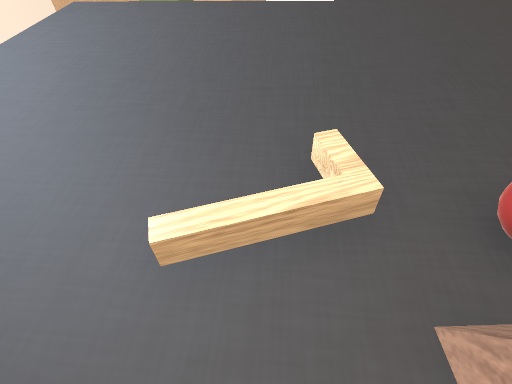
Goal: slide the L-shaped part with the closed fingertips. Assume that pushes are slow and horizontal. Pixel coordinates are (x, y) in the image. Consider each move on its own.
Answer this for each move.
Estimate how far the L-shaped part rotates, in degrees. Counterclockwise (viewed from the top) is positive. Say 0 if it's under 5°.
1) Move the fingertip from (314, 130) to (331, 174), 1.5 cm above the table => -16
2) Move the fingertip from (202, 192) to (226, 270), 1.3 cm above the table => 27
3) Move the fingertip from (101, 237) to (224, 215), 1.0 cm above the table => 0
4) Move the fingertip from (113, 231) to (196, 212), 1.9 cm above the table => 0
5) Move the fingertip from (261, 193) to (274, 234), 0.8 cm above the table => 16
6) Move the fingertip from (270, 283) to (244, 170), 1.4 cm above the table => -41
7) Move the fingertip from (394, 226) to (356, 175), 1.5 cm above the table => 17
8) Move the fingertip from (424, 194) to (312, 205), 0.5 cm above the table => 0
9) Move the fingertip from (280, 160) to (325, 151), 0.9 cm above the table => -9
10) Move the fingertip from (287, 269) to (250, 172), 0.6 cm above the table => -43
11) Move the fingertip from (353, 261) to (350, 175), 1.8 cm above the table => 17
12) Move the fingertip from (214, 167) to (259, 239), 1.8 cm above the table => 23
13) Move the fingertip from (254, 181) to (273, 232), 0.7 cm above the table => 16
